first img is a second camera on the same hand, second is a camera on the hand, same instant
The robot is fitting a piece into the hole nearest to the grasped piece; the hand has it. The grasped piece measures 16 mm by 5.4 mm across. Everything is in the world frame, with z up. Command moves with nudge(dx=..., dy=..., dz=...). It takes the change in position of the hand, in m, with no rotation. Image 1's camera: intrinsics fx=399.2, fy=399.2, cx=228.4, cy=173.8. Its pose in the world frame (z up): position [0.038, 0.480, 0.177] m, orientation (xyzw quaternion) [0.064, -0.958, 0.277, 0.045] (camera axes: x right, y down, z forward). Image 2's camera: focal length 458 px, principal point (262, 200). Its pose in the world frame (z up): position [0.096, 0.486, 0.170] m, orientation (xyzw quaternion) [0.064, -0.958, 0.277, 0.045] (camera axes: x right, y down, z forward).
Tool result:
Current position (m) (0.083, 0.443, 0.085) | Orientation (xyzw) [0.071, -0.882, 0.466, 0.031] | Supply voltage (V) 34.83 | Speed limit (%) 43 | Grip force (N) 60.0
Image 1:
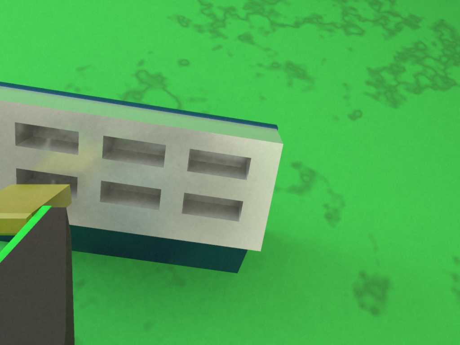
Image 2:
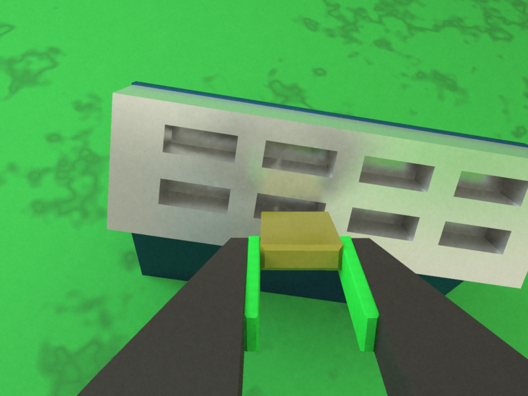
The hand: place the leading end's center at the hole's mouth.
nudge(dx=0.001, dy=-0.004, dz=-0.002)
